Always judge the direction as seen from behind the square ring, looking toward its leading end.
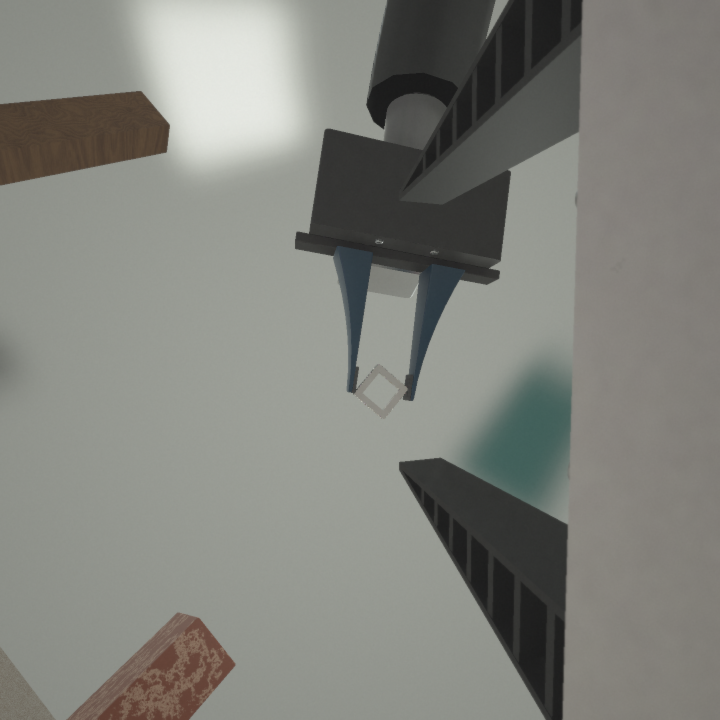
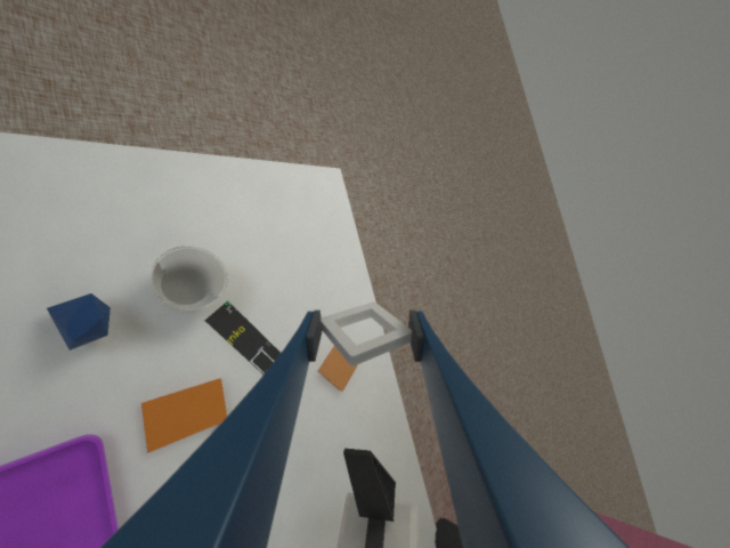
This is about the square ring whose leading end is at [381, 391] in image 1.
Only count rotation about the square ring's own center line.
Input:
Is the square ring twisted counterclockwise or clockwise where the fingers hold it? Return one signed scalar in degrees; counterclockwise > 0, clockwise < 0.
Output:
32
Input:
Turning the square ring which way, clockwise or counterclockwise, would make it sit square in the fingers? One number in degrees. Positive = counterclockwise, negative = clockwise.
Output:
-32
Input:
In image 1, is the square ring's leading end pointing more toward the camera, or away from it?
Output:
toward
